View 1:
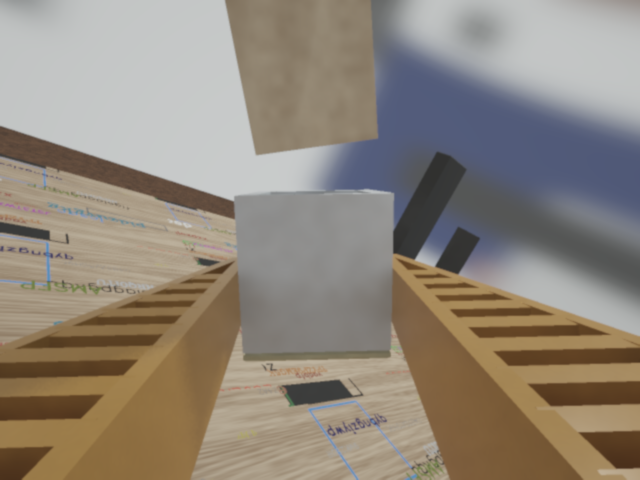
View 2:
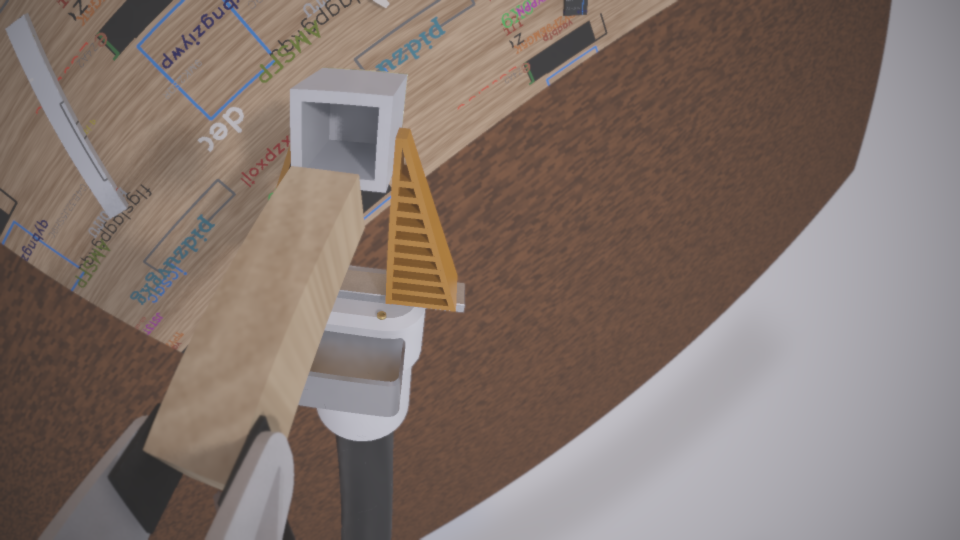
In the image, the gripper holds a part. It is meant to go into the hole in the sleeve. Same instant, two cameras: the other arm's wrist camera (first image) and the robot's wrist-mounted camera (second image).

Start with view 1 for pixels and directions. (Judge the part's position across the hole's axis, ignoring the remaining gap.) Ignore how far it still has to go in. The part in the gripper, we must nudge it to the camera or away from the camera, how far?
Away from the camera, 15.9 mm.
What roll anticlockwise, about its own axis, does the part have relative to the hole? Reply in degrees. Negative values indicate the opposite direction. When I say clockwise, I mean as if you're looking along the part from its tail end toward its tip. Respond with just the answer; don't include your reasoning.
2
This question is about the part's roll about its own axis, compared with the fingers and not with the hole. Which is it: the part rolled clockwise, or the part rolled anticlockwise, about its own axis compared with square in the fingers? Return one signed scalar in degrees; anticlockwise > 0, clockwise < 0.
-4
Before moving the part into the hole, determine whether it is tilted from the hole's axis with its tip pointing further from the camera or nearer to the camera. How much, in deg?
15° further
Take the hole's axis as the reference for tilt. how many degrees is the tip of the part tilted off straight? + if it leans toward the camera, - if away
-15°
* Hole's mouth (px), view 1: (314, 192)
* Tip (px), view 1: (313, 137)
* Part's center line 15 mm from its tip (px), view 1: (304, 65)
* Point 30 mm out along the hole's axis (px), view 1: (311, 78)
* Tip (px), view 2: (328, 197)
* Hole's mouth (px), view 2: (338, 141)
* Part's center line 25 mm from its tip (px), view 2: (301, 250)
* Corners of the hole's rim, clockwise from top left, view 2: (301, 101), (379, 107), (374, 180), (302, 173)
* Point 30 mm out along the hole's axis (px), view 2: (313, 176)
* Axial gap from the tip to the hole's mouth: 12.9 mm
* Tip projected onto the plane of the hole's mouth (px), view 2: (338, 181)
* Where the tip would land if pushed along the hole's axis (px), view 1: (314, 194)
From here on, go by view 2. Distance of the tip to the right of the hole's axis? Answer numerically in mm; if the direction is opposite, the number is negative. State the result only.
-2.4
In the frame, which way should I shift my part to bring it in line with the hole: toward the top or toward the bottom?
top
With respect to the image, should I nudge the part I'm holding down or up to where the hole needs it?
up
